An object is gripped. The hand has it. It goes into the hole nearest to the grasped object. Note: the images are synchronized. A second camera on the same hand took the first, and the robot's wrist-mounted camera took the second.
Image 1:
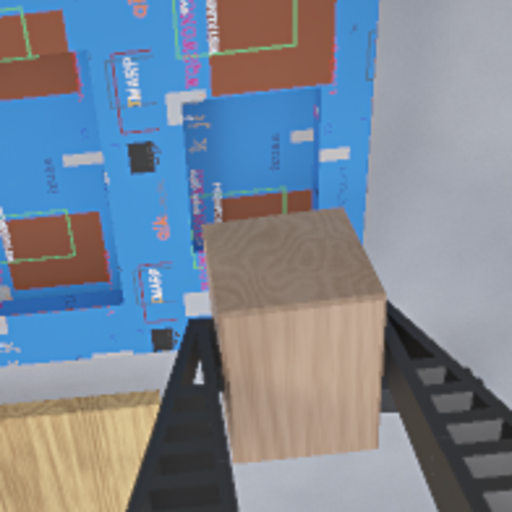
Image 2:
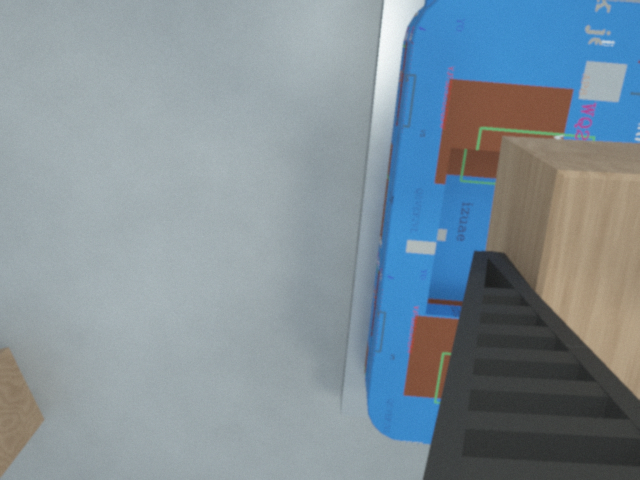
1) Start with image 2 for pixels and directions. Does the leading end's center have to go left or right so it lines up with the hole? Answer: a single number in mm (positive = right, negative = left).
-1.6
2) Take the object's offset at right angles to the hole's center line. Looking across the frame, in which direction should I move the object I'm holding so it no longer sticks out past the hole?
To the left.
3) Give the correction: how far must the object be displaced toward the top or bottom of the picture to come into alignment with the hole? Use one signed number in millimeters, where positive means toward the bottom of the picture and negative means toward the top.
+11.5 mm
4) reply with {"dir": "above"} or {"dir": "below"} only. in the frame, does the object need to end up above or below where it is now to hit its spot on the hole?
{"dir": "below"}
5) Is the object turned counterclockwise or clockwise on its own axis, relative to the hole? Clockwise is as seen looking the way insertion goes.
counterclockwise
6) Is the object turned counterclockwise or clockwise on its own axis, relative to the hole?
counterclockwise
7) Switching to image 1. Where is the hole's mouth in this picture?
(253, 175)
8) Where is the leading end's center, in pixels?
(274, 289)
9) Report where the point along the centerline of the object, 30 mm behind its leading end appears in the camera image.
(302, 380)
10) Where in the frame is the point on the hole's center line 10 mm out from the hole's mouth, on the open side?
(259, 194)
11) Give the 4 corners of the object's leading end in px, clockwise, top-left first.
(205, 225), (337, 208), (336, 346), (219, 359)
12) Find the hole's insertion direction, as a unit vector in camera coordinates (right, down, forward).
[-0.01, -0.52, 0.85]
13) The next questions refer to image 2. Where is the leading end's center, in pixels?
(561, 243)
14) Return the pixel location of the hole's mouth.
(503, 240)
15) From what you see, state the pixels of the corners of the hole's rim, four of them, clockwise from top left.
(450, 147), (589, 159), (551, 324), (425, 314)
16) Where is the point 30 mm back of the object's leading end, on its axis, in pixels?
(628, 306)
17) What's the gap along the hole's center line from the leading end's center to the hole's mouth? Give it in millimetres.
34.8 mm
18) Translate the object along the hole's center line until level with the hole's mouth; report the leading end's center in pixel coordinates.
(514, 199)
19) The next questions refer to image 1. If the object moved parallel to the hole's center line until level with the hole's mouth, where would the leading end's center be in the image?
(251, 211)
